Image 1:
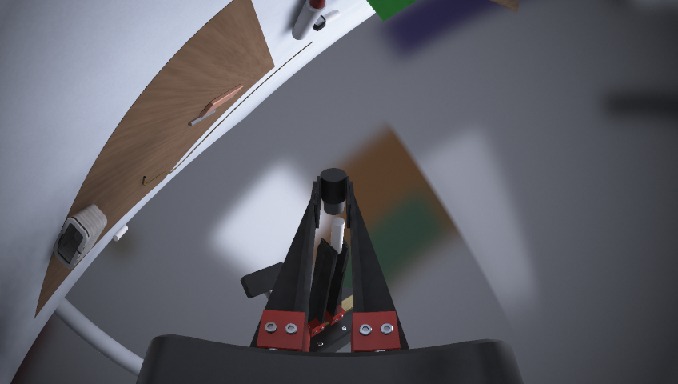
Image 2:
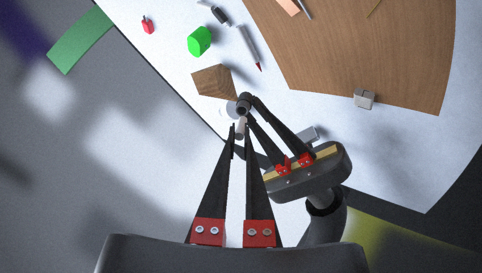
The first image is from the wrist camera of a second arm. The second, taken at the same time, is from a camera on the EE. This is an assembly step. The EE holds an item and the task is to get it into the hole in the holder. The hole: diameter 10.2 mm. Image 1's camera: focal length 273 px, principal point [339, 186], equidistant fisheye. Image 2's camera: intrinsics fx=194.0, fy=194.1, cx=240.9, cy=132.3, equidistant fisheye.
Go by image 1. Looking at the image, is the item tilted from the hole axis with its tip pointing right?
Yes
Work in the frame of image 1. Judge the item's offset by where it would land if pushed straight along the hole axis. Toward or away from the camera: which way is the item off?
Toward the camera
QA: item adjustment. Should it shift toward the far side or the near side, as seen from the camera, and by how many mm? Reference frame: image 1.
Far side, 7.3 mm
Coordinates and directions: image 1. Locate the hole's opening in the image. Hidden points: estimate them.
[333, 209]
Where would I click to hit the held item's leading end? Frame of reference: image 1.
[338, 221]
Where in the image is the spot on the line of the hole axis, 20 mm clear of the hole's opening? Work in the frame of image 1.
[334, 228]
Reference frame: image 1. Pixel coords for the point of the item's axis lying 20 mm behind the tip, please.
[336, 240]
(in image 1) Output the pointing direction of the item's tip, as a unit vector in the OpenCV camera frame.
[0.06, -0.82, -0.56]
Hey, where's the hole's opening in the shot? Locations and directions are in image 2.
[242, 110]
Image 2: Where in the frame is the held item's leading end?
[243, 119]
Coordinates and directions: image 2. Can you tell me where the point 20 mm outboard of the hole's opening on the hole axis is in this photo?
[238, 121]
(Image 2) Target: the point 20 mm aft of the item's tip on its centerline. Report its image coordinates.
[240, 130]
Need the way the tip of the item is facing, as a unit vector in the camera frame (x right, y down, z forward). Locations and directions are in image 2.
[0.13, -0.57, 0.81]
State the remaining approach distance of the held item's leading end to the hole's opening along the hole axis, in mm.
5.8 mm
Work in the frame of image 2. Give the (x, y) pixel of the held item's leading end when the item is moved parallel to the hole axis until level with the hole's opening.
[243, 116]
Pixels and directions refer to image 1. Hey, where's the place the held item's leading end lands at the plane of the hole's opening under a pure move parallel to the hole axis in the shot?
[338, 215]
